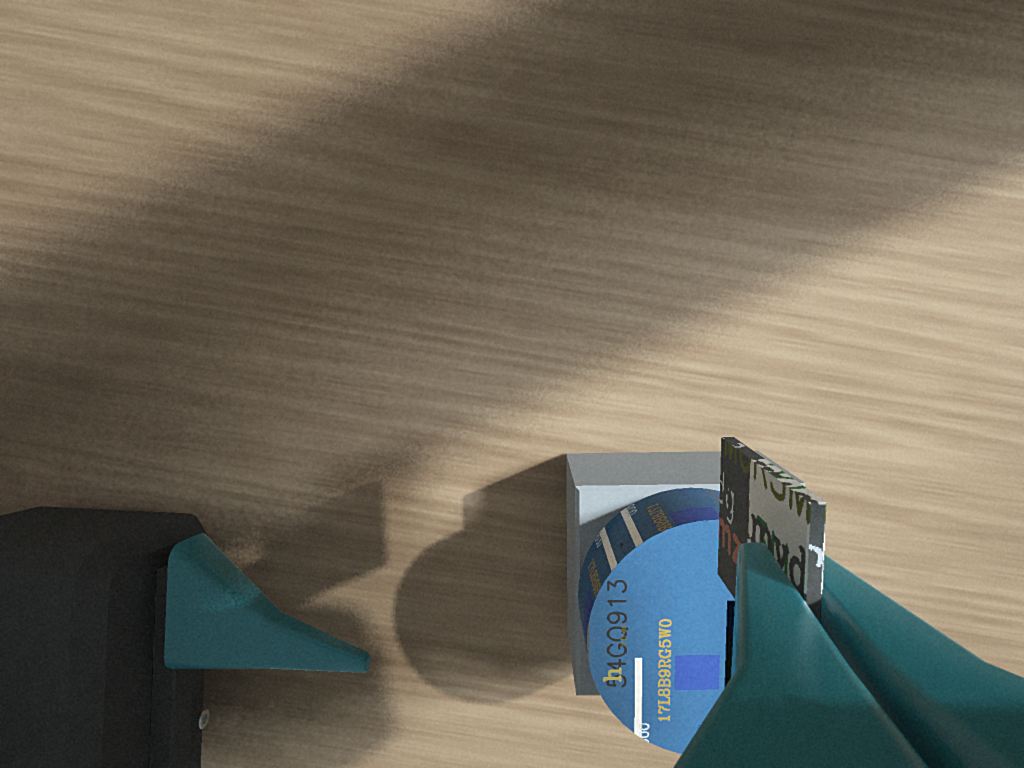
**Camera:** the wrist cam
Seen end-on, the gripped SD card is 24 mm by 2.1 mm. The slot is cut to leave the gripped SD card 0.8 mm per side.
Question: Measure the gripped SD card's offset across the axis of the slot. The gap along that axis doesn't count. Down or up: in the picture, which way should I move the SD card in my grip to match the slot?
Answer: down
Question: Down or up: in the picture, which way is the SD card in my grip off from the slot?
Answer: up
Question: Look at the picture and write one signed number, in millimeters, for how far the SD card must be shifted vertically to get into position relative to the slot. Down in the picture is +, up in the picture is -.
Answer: +41 mm
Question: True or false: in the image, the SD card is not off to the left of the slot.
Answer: False
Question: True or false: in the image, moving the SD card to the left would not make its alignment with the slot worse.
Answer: False
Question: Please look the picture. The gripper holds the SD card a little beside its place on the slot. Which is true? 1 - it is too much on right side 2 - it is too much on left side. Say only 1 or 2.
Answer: 2
